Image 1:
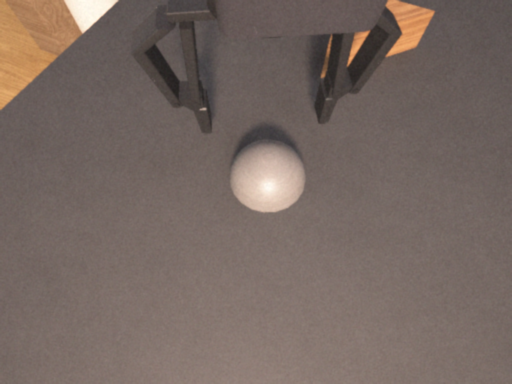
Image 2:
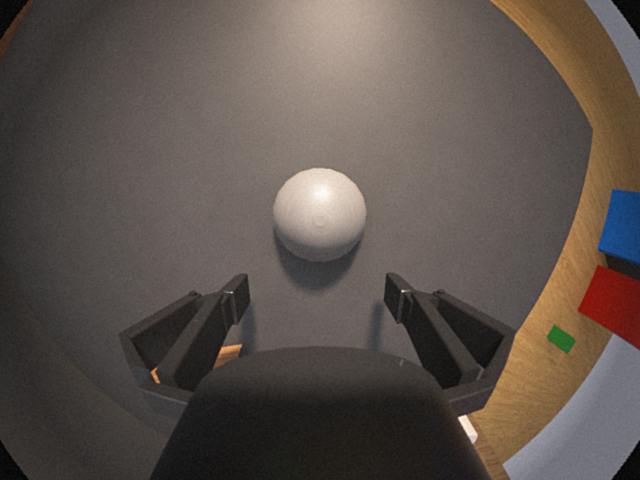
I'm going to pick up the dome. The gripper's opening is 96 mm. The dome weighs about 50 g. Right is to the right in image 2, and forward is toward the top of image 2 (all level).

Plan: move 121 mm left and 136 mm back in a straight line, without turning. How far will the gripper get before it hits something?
About 92 mm
